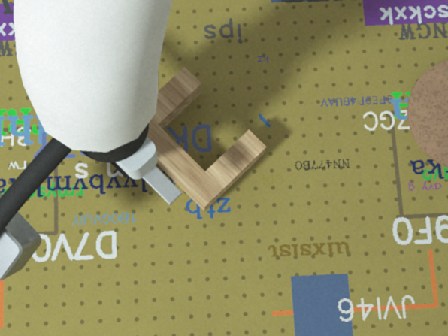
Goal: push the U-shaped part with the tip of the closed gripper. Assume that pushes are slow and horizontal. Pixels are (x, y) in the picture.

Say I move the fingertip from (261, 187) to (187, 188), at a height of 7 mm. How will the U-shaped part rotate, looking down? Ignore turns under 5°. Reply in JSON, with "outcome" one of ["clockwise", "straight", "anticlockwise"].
{"outcome": "clockwise"}
